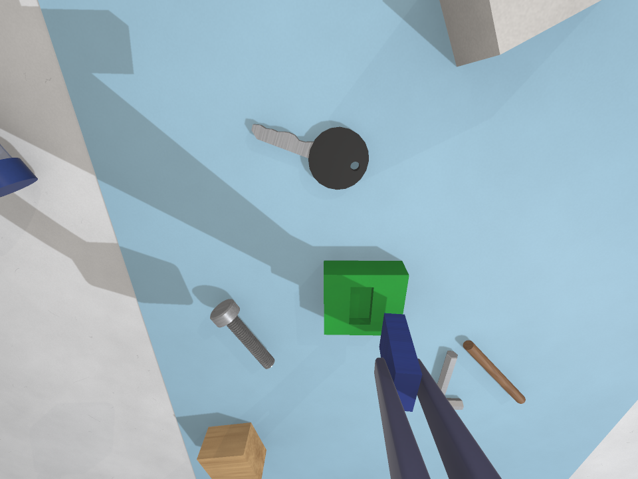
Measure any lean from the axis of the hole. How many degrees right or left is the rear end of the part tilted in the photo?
3° left.
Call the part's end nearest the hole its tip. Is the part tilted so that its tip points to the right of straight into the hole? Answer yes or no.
yes
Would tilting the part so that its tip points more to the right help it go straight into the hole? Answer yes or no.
no
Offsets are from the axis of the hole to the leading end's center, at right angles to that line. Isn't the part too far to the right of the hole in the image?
Yes
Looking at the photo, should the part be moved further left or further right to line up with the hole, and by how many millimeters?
Further left, 12.0 mm
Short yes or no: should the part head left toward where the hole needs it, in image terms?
Yes
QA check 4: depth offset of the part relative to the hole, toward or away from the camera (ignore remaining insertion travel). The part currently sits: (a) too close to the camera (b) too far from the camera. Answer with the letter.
b
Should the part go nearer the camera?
Yes
